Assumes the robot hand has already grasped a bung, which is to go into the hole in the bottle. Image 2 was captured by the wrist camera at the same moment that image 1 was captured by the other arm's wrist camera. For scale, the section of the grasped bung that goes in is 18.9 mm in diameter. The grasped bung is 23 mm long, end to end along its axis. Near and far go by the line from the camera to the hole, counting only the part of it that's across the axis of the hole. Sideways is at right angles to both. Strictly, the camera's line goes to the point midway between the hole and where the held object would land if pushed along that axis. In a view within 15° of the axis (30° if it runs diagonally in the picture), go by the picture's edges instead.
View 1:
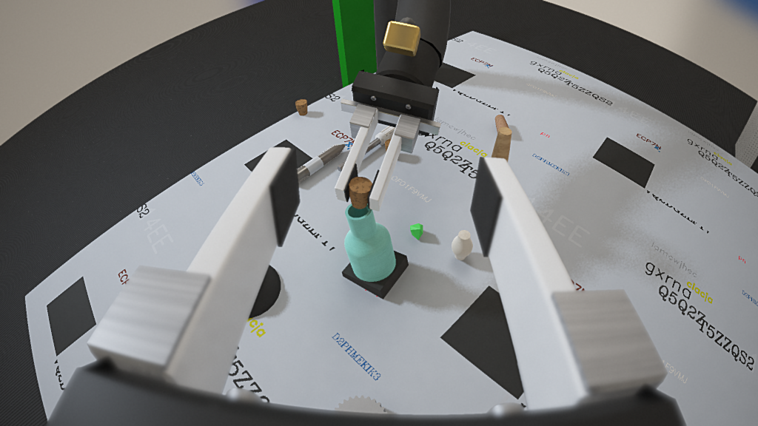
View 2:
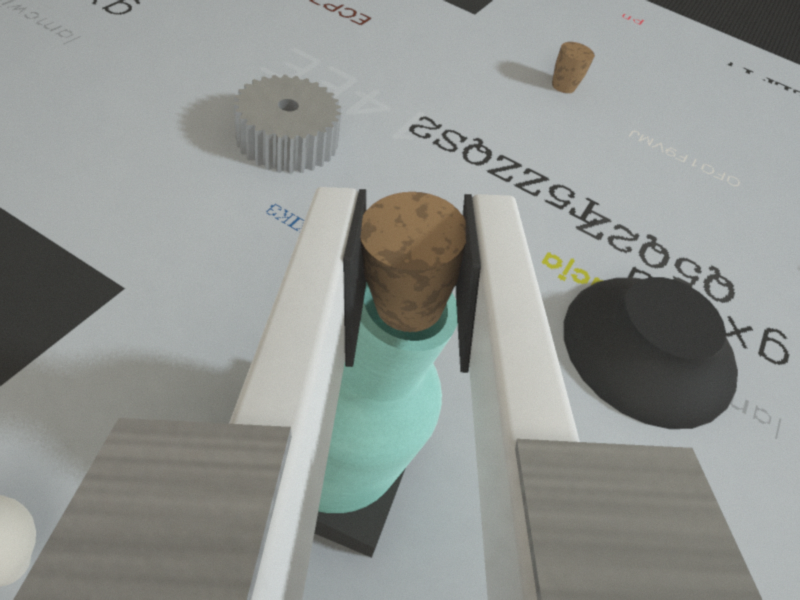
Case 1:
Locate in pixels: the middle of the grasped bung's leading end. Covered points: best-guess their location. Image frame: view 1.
[359, 202]
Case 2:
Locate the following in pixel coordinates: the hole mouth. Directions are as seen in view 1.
[358, 210]
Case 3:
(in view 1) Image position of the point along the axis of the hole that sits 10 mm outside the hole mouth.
[356, 201]
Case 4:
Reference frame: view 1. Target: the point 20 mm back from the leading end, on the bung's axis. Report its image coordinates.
[360, 187]
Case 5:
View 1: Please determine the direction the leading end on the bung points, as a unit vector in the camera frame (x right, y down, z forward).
[-0.09, 0.65, 0.75]
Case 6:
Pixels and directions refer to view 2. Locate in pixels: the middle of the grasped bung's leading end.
[409, 304]
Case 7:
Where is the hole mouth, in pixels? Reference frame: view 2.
[406, 302]
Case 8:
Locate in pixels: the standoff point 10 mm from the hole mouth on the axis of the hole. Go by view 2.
[420, 276]
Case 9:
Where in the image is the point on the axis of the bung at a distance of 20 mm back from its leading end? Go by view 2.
[413, 239]
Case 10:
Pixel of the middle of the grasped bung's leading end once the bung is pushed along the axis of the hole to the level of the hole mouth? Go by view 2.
[402, 317]
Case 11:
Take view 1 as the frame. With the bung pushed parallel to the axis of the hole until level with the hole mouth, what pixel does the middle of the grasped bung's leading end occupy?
[360, 207]
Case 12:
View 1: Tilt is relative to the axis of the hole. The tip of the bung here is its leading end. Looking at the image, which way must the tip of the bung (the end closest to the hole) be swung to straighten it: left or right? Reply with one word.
right
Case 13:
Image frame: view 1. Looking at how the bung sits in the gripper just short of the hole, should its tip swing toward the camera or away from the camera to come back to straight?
Its tip should swing 9° toward the camera.
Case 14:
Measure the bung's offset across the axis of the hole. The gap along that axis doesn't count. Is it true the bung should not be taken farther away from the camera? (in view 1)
Yes
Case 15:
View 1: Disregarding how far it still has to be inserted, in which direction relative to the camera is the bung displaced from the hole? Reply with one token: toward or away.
away
